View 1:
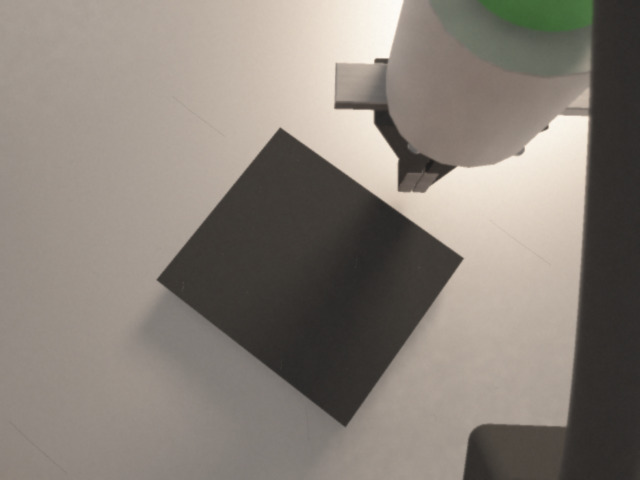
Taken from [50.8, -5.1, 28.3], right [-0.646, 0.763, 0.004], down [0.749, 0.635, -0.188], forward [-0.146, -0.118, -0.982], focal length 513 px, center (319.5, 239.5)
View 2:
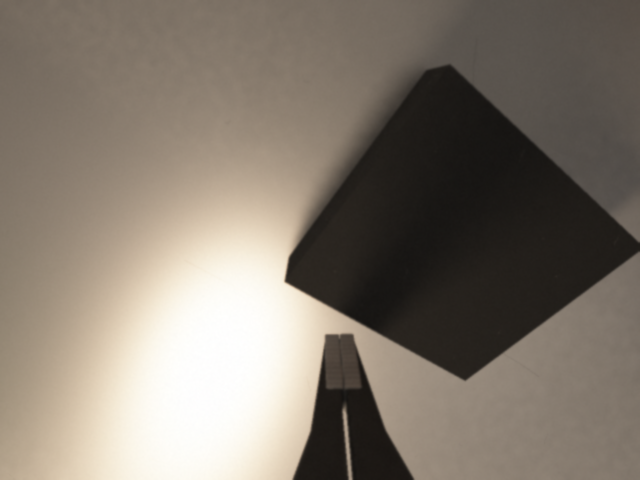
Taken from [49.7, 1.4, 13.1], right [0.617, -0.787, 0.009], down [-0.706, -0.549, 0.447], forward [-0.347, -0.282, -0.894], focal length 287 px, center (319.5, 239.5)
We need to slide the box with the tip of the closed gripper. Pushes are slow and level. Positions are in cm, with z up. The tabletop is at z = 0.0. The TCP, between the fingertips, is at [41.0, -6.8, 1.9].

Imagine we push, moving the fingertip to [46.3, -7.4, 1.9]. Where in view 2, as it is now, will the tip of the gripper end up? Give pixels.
[417, 286]

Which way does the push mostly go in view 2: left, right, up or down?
right

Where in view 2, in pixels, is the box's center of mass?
[449, 252]

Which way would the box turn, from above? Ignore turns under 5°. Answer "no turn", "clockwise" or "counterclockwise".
no turn
